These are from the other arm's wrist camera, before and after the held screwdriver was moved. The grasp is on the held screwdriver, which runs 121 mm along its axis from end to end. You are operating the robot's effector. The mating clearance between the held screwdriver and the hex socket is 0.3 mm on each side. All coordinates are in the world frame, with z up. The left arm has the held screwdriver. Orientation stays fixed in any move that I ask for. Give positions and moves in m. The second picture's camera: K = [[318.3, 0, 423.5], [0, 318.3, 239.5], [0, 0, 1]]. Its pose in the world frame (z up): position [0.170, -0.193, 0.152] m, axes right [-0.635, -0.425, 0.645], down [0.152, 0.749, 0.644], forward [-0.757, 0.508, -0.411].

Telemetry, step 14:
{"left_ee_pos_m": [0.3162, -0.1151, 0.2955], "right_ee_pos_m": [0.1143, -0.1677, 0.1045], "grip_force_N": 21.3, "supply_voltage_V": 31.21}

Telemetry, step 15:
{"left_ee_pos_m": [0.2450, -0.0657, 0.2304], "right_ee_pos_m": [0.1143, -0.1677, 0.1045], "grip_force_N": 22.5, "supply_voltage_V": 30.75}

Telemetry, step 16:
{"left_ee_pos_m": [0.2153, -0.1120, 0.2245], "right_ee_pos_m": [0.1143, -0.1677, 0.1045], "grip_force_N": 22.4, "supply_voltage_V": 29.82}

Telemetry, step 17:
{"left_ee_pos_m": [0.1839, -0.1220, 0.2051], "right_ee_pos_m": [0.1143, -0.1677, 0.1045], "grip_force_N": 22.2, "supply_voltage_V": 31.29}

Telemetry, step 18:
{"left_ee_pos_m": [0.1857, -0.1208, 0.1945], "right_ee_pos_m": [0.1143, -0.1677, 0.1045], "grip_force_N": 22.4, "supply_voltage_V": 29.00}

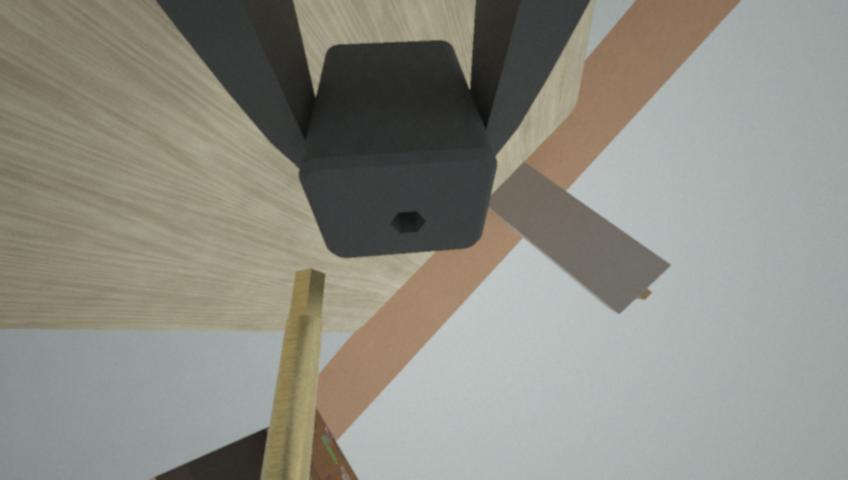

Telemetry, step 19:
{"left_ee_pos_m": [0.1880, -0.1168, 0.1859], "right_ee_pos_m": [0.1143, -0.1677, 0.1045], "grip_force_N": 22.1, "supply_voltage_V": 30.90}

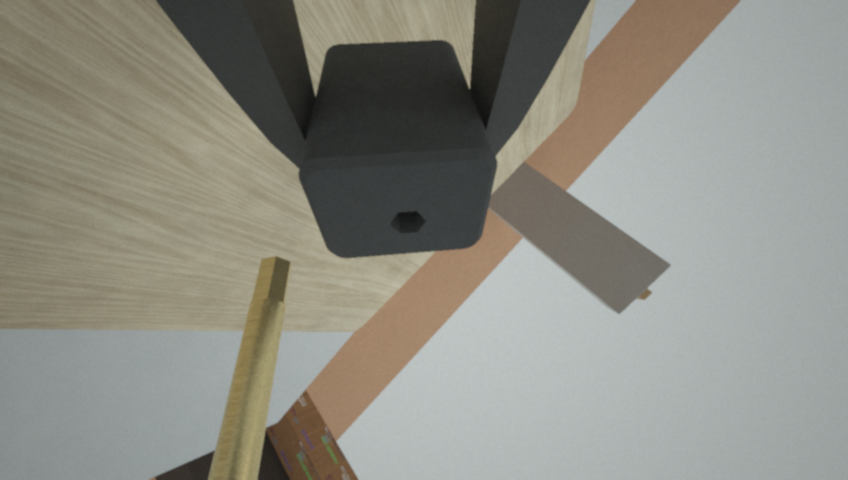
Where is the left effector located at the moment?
[0.1880, -0.1168, 0.1859]
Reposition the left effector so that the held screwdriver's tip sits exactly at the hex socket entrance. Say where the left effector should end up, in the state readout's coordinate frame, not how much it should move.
[0.1727, -0.1380, 0.2012]
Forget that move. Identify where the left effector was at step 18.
[0.1857, -0.1208, 0.1945]
